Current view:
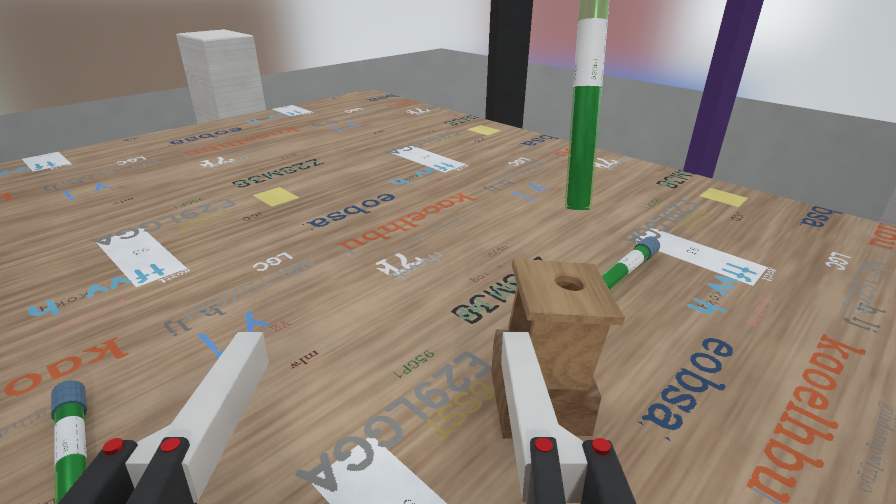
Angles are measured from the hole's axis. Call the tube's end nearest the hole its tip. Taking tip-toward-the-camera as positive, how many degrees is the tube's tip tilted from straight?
15 degrees
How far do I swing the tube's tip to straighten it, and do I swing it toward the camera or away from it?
15°, away from the camera
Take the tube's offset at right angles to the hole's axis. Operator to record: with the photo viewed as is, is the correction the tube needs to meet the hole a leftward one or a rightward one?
Rightward
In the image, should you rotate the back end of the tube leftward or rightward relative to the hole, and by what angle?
Rightward, 10°
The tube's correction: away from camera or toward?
Toward the camera.
